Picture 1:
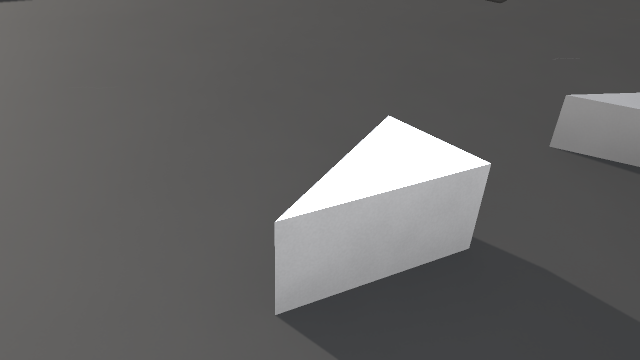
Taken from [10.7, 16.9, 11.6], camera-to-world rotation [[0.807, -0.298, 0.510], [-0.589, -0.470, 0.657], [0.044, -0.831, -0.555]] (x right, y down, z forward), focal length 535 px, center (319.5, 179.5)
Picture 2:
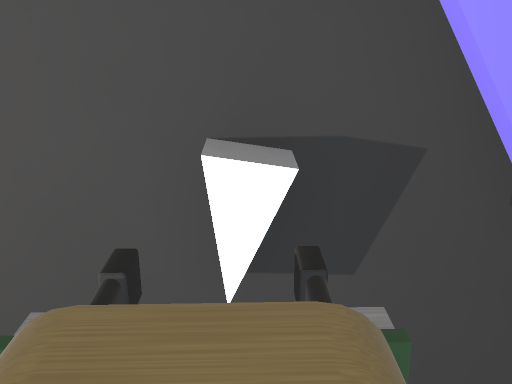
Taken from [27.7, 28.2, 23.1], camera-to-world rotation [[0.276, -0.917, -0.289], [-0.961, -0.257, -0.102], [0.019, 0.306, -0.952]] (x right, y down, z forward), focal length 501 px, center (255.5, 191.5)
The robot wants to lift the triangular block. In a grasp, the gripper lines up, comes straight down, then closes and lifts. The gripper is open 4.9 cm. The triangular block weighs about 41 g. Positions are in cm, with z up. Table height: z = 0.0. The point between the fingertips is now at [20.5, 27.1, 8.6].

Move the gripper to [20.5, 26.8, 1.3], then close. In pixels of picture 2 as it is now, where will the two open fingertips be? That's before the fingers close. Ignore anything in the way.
[178, 199] and [285, 197]

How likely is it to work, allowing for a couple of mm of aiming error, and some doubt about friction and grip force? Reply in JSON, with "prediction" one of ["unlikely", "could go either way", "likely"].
{"prediction": "could go either way"}
